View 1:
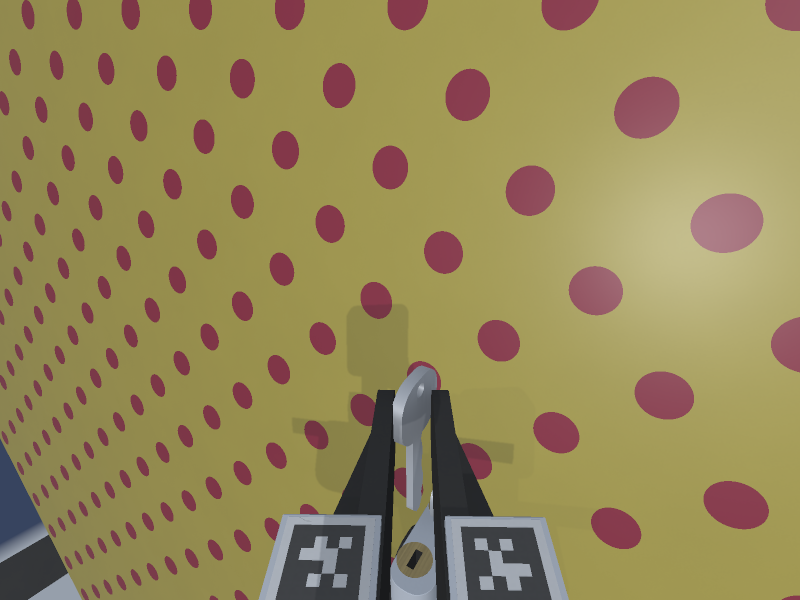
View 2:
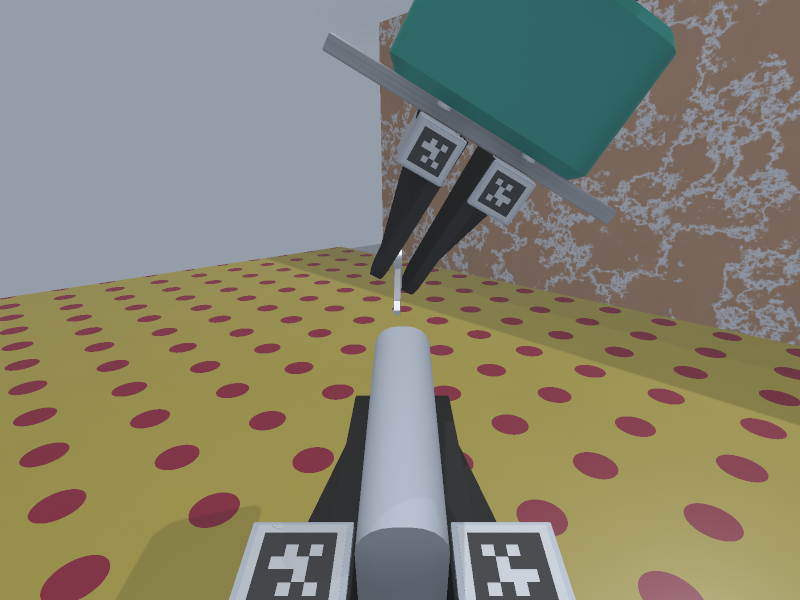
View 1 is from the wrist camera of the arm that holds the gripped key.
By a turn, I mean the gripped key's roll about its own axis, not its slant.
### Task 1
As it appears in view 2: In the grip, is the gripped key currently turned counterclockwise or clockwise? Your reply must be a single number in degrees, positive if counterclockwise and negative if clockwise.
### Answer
+29
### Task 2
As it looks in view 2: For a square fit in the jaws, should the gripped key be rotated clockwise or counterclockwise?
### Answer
Clockwise
